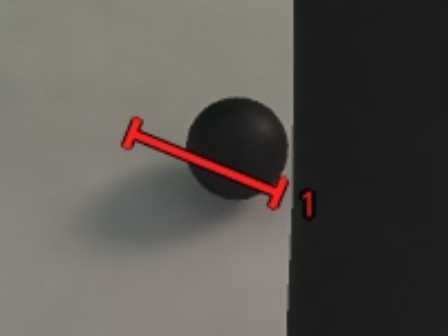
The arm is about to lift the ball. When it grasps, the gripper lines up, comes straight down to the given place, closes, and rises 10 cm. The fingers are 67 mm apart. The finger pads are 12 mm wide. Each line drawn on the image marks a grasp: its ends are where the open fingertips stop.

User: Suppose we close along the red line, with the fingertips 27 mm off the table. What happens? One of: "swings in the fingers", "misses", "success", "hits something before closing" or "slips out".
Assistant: slips out
